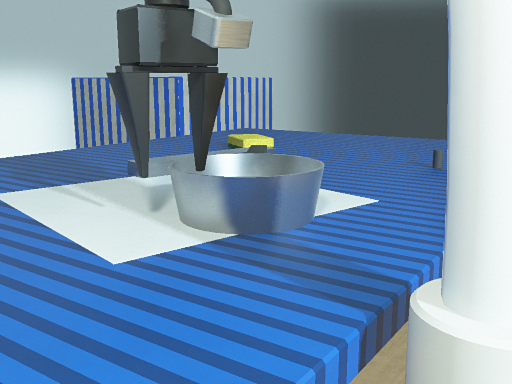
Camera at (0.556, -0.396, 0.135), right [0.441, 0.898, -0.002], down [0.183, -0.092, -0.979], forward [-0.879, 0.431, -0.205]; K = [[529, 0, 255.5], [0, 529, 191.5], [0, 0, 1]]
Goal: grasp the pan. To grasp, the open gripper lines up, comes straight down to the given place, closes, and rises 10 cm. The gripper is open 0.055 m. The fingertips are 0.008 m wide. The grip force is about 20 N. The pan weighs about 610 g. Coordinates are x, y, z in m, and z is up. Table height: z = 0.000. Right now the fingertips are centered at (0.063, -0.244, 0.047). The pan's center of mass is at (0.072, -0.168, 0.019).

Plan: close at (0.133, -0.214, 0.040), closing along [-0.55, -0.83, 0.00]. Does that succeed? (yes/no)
no
